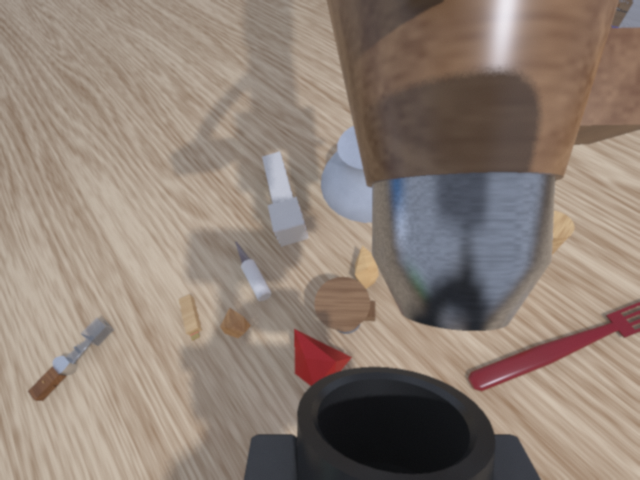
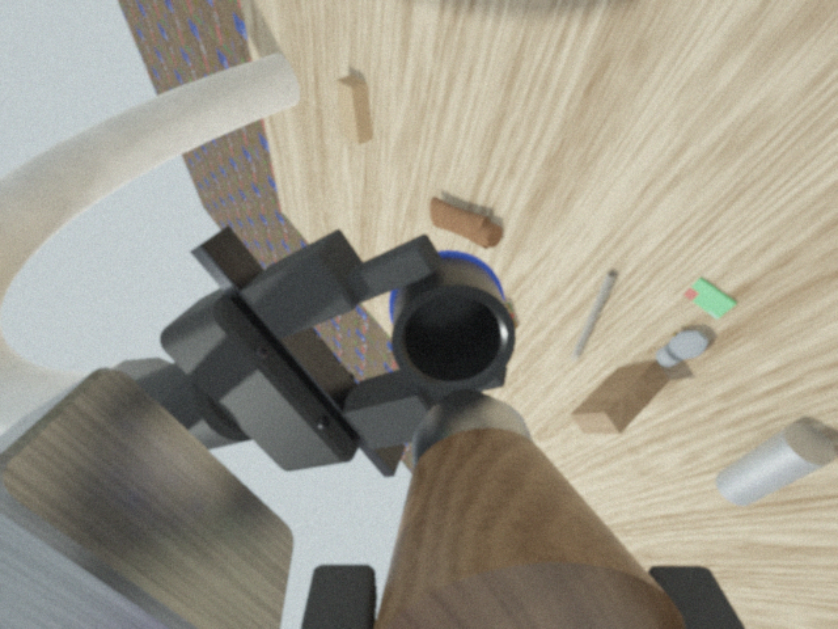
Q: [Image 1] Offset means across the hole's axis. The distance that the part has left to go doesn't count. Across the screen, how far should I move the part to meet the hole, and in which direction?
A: 9 mm to the left
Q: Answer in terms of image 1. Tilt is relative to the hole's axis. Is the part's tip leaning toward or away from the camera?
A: It's leaning toward the camera.
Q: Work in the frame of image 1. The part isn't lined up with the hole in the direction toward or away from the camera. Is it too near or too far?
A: Too near
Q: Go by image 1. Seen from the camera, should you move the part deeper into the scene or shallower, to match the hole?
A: Deeper
